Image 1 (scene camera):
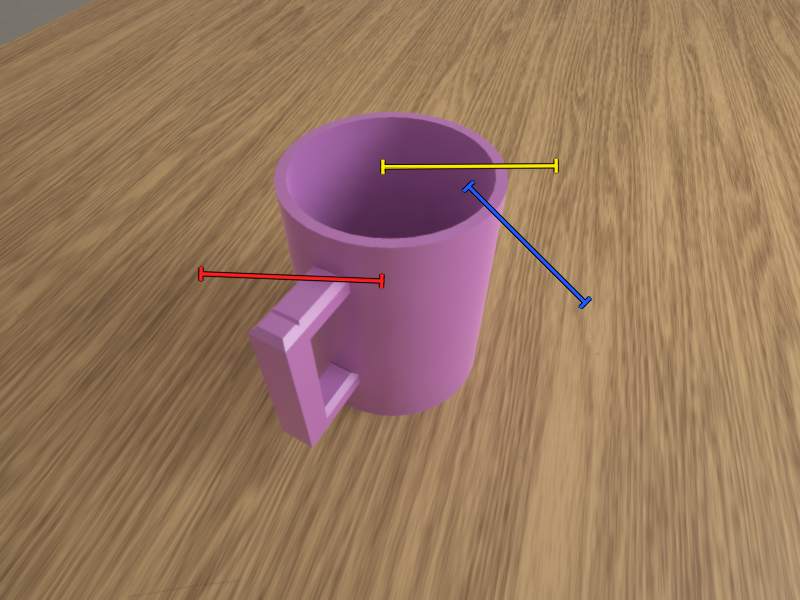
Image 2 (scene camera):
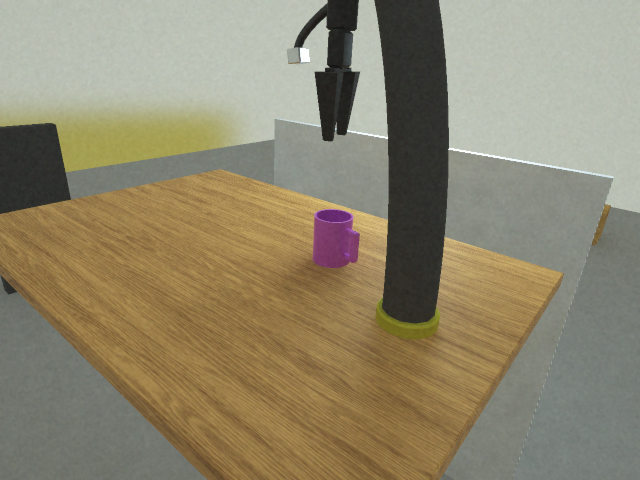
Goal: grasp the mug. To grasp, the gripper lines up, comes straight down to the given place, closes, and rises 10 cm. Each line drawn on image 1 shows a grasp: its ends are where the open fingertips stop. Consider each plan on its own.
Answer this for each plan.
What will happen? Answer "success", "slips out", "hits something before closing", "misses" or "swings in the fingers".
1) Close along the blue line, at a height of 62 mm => hits something before closing
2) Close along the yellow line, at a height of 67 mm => hits something before closing
